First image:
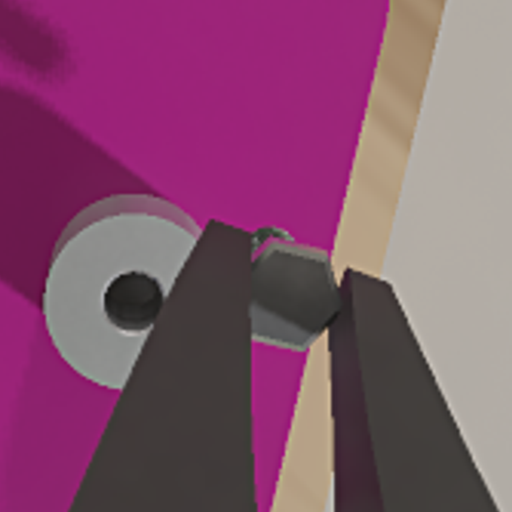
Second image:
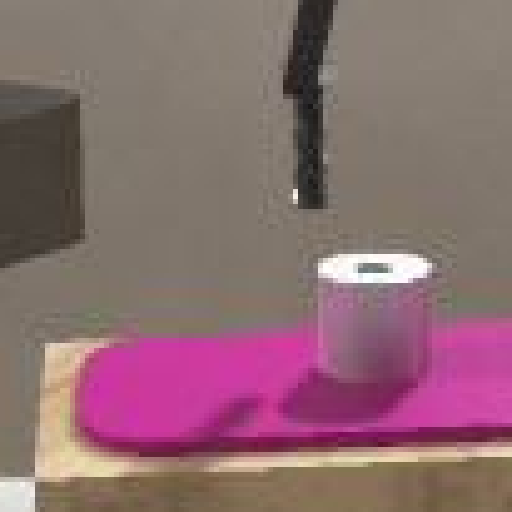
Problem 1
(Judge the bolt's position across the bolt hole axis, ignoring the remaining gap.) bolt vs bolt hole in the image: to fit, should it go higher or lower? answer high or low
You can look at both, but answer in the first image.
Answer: low
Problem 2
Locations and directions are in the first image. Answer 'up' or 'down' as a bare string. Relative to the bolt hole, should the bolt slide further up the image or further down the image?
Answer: down
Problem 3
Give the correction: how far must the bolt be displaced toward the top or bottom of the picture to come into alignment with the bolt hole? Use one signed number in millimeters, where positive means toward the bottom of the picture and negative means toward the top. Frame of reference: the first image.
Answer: +5.5 mm
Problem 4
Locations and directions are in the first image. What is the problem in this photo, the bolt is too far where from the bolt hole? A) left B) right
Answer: B
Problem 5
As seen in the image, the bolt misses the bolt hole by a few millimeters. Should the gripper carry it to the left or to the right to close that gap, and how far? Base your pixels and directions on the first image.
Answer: To the left, 11.9 mm
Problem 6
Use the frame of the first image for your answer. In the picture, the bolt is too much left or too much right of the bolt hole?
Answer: Too much right
